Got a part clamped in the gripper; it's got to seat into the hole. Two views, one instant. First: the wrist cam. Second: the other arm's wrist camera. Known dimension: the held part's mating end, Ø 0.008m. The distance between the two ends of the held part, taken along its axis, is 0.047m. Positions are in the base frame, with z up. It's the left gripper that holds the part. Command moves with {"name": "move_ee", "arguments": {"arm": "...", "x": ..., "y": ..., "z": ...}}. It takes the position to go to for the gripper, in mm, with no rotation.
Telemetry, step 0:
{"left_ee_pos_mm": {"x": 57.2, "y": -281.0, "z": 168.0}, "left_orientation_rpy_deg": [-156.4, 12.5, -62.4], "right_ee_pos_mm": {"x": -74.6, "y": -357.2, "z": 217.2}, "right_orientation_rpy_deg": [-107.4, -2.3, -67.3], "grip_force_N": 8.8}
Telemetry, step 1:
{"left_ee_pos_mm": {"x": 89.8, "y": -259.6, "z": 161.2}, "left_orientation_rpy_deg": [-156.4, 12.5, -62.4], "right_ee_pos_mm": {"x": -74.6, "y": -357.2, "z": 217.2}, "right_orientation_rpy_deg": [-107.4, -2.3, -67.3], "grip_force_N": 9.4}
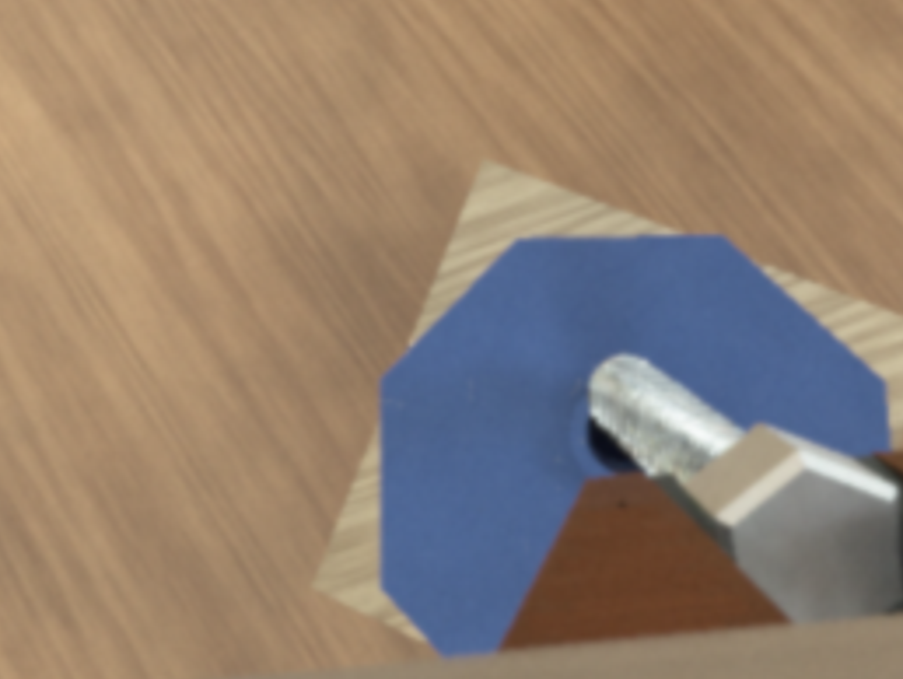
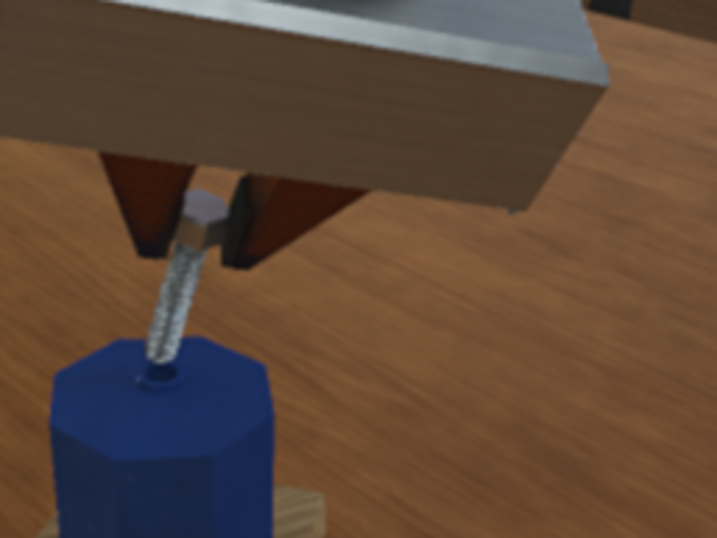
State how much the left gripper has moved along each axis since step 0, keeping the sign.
{"x": 32.6, "y": 21.4, "z": -6.8}

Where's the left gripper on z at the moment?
161.2

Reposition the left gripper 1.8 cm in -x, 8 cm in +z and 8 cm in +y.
{"name": "move_ee", "arguments": {"arm": "left", "x": 71.8, "y": -179.6, "z": 241.2}}
